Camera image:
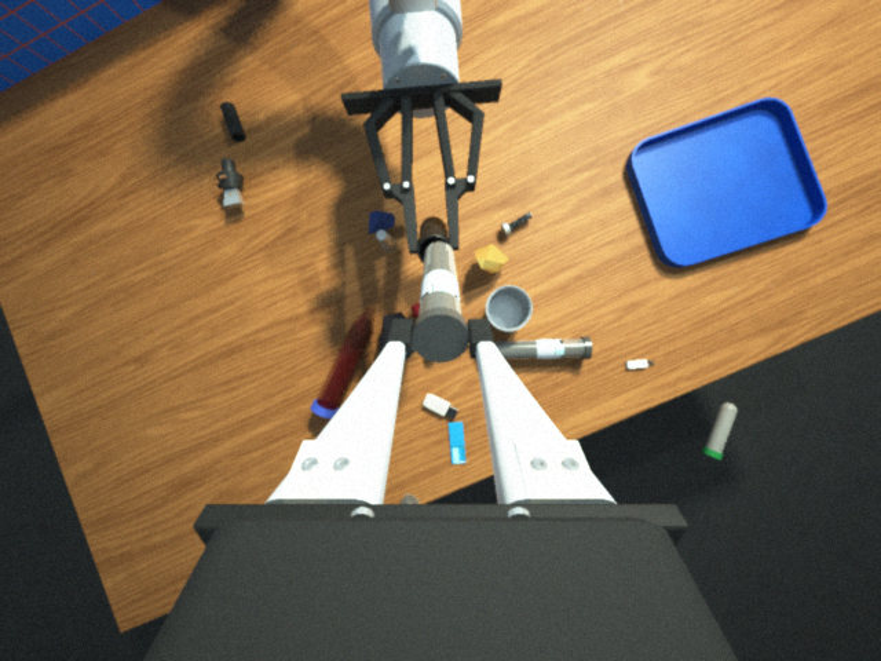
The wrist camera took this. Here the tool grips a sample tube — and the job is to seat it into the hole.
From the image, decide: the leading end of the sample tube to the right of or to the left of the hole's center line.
Right
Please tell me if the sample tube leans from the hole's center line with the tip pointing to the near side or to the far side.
Near side
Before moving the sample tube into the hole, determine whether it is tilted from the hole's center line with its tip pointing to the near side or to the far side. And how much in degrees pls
Near side, 1.7°
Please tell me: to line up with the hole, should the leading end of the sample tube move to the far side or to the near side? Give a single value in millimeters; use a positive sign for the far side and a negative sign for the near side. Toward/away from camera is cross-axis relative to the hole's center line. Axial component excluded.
-1.4
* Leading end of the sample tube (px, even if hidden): (439, 255)
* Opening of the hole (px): (434, 251)
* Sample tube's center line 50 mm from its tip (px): (439, 282)
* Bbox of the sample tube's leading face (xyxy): [426, 242, 452, 268]
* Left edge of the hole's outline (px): (419, 252)
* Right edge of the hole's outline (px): (448, 250)
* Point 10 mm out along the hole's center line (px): (434, 255)
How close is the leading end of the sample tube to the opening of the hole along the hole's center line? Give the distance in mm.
Unclear from this far: about 0 to 20 mm. A closer look would settle it.
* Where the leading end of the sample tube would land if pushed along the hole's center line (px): (439, 253)
